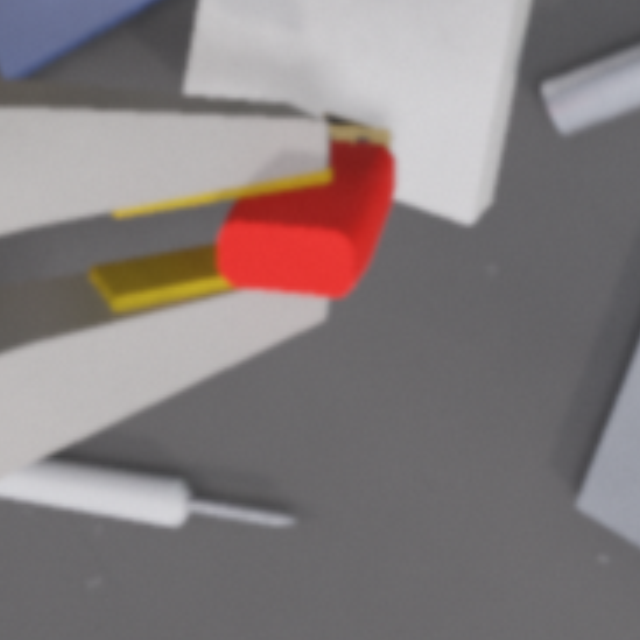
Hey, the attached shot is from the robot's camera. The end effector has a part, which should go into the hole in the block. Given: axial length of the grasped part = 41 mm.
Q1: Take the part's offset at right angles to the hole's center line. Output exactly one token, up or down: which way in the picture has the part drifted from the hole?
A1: up

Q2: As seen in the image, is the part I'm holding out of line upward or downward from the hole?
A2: upward

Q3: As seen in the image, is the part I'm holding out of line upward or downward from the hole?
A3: upward

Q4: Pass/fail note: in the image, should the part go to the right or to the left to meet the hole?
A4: To the left

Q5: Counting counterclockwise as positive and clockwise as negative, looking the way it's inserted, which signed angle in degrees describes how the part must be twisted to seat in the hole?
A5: -11°

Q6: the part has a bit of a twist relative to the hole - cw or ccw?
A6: ccw

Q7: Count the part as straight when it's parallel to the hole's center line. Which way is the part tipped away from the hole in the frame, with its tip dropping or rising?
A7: rising

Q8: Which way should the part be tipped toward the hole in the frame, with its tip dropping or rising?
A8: dropping

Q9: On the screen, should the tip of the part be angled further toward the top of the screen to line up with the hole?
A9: No

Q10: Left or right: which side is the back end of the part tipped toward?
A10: Right

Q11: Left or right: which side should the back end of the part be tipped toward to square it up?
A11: Left

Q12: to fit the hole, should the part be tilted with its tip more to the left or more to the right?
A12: right
